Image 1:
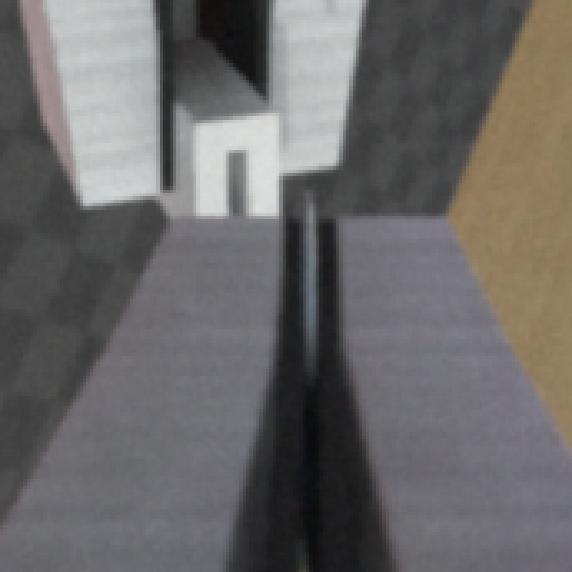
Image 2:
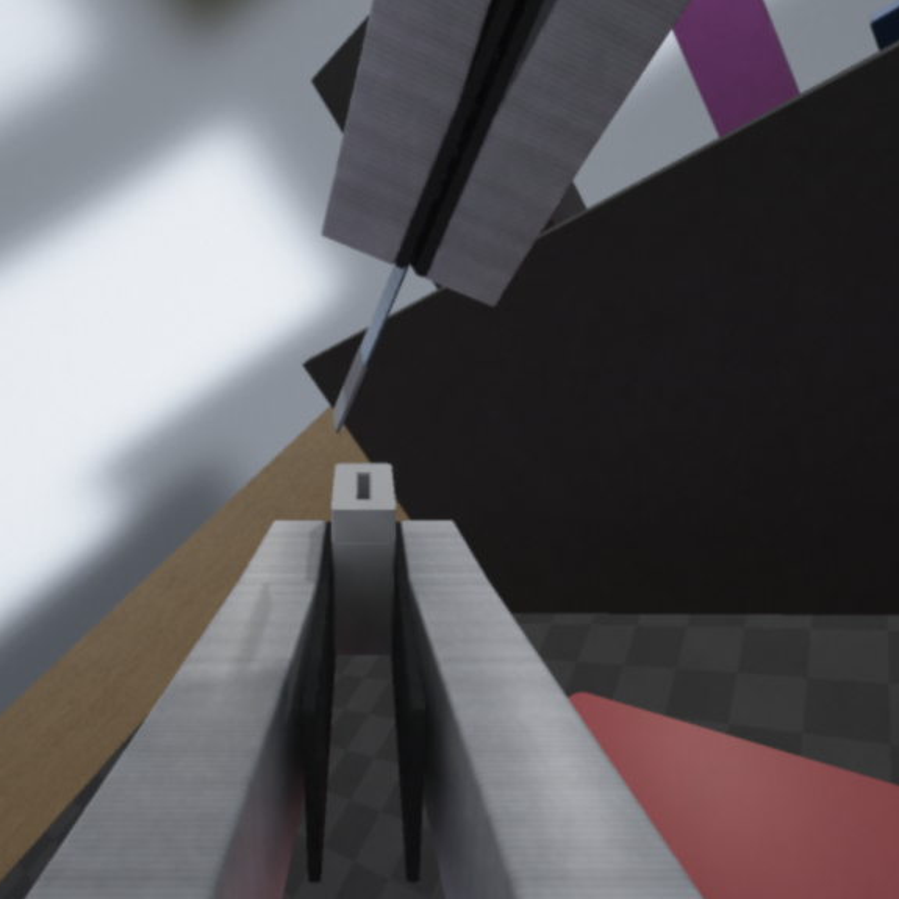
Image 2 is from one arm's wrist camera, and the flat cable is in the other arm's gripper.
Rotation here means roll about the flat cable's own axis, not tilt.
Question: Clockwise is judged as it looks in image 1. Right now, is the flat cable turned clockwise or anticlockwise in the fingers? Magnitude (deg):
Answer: 6° anticlockwise

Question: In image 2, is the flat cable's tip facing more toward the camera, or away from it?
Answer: away

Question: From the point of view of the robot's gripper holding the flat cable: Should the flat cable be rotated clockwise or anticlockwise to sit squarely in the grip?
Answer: clockwise

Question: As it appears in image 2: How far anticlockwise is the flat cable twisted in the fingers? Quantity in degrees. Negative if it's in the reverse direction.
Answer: +6
